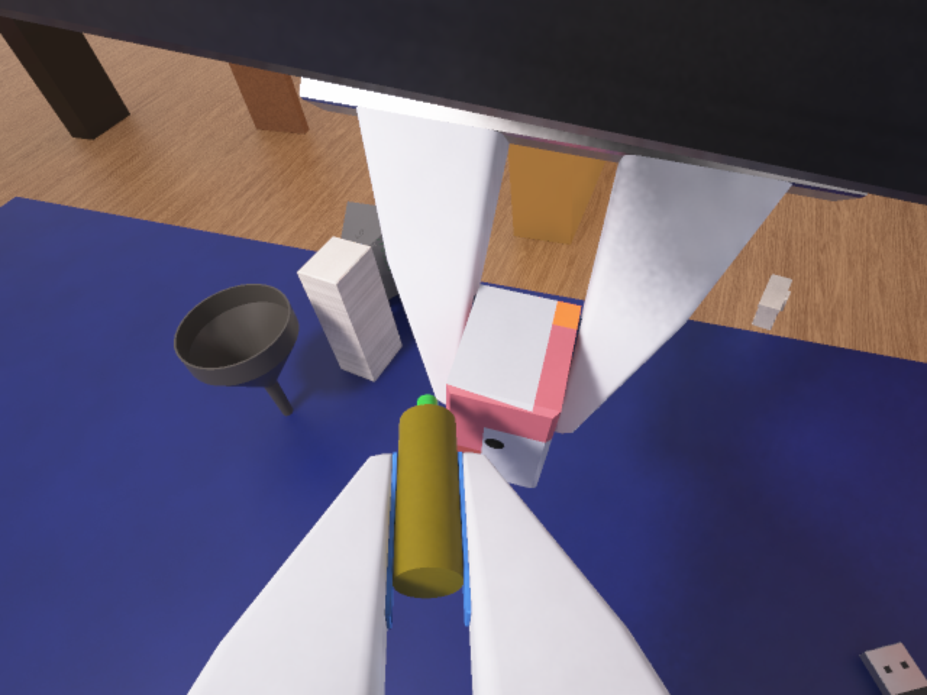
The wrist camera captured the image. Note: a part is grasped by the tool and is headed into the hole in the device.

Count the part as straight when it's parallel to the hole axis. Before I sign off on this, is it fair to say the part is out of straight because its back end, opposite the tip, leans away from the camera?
No
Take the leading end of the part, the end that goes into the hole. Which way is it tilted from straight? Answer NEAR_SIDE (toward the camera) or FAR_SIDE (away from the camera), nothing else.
FAR_SIDE
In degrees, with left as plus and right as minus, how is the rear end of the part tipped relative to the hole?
-16°
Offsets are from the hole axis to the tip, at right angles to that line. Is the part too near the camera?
Yes
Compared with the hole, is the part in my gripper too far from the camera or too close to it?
It's too close to the camera.
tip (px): (427, 401)
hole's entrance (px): (494, 443)
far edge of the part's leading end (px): (426, 407)
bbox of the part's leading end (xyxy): [417, 394, 437, 407]
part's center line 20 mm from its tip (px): (428, 504)
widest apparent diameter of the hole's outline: 20 px
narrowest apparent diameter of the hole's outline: 9 px
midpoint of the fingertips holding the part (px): (427, 460)
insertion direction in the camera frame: [0.26, -0.78, 0.57]
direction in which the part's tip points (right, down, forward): [-0.05, -0.69, 0.73]
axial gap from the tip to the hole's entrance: 3.3 mm
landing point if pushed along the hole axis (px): (433, 385)
